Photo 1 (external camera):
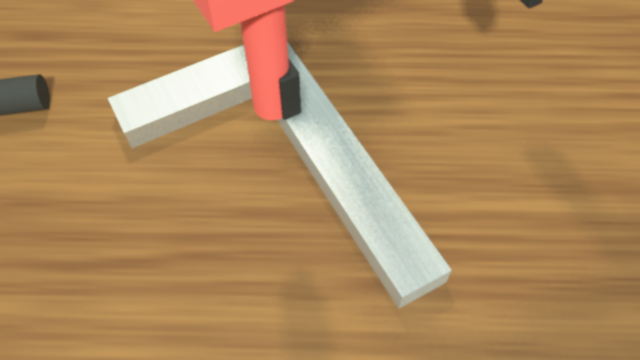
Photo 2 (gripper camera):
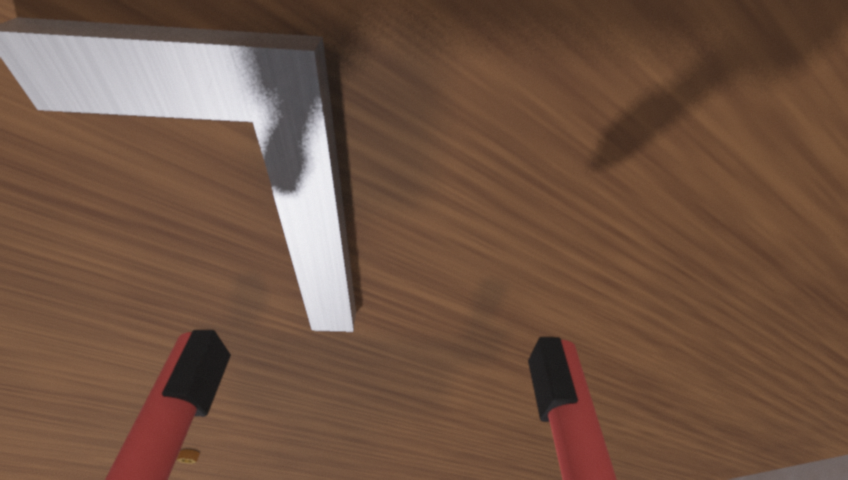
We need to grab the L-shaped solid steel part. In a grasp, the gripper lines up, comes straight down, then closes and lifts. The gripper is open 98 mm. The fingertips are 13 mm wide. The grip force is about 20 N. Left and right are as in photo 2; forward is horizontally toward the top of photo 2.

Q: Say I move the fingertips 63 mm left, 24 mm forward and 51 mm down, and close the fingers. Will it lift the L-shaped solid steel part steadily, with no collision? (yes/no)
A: yes
